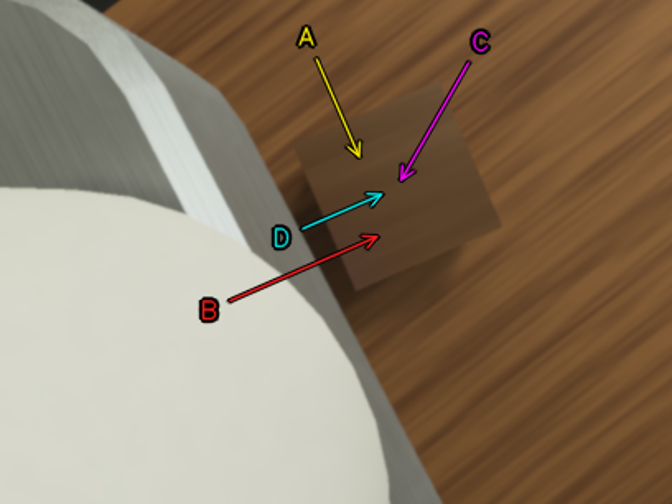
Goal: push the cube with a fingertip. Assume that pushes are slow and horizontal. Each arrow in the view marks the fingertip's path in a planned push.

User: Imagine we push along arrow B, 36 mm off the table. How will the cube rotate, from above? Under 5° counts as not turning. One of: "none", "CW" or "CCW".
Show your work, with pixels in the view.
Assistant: The push goes from [229, 300] to [376, 236].
In the view, it goes mostly right.
The center of mass is at [397, 187].
The push's line passes below the center of mass.
Pushing right, below the center of mass, turns it counterclockwise.
Answer: CCW
